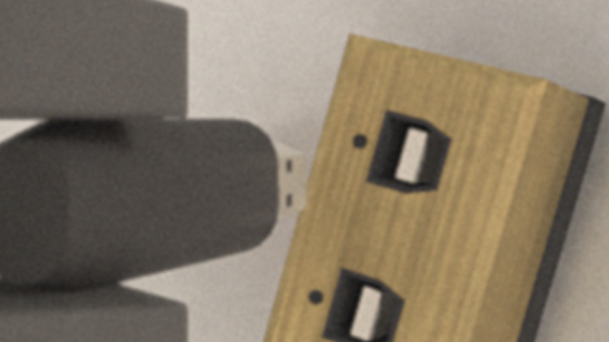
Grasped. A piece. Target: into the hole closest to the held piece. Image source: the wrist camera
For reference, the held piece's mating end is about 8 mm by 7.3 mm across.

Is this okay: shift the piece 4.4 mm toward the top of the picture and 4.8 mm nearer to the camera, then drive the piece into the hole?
Not yet. Swing the piece's tail end 4° toward the top of the picture, pivoting on its tip. Turn it 15° clockwise, as seen from its tail end. Then make that move, and push it straight in.
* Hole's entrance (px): (409,155)
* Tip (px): (274,180)
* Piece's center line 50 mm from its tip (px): (36,209)
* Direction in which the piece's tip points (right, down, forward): [0.51, -0.01, 0.86]
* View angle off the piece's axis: 20°
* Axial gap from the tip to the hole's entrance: 33.7 mm
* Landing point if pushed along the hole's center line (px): (368,185)
